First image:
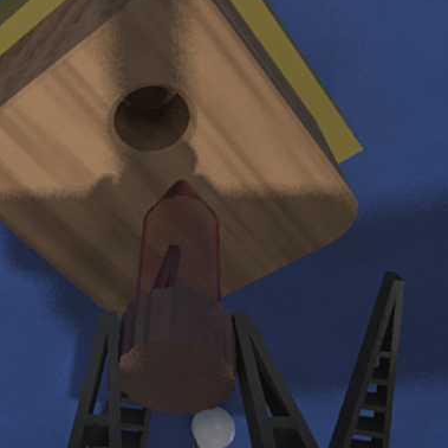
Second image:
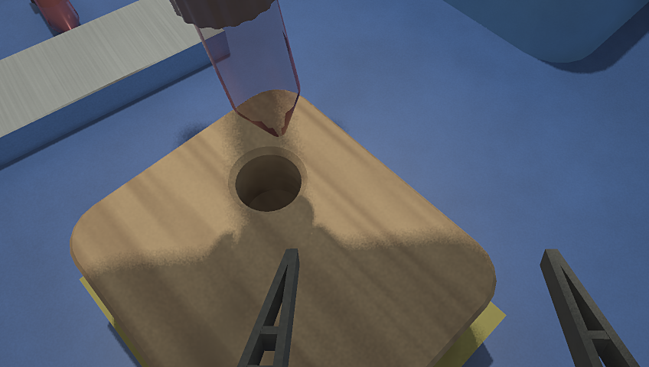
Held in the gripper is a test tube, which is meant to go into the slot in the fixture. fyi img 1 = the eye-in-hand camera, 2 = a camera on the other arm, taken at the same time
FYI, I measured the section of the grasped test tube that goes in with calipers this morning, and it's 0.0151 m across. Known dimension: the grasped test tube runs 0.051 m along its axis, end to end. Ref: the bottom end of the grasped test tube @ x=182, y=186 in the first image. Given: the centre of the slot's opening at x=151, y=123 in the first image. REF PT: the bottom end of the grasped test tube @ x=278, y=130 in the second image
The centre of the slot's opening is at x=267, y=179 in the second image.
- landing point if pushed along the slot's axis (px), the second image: x=286, y=182
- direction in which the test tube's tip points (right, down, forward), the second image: [0.13, 0.49, 0.86]
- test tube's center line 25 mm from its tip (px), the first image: x=179, y=265
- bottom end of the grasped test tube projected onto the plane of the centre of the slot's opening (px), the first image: x=172, y=128

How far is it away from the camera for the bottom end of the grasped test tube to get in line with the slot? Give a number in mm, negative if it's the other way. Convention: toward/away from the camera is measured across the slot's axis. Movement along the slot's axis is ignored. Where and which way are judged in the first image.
-2
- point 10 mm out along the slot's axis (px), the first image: x=154, y=146

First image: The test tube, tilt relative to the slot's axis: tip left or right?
right
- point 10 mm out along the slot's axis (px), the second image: x=263, y=159
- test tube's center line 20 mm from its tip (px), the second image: x=257, y=71

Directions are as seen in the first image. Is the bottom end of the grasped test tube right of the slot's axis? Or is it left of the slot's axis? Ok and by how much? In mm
5 mm right

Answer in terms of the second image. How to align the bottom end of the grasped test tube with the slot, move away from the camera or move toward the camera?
away

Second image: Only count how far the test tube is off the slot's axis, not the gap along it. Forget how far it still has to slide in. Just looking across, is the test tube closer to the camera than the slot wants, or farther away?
closer
